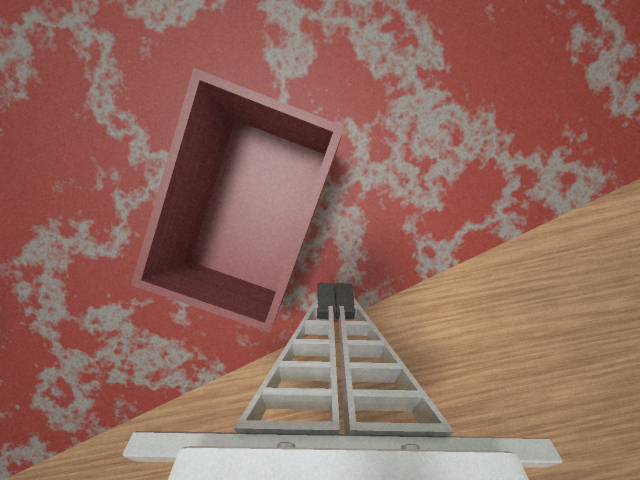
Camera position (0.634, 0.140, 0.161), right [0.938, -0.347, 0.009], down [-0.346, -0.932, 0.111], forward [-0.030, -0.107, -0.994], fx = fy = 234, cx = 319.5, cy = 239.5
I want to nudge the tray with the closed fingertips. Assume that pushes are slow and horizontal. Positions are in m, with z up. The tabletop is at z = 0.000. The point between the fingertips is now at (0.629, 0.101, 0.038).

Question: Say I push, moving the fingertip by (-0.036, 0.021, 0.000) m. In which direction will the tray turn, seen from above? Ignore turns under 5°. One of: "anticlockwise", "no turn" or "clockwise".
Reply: clockwise

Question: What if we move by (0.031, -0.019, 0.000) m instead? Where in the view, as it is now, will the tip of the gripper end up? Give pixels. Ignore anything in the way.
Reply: (398, 299)
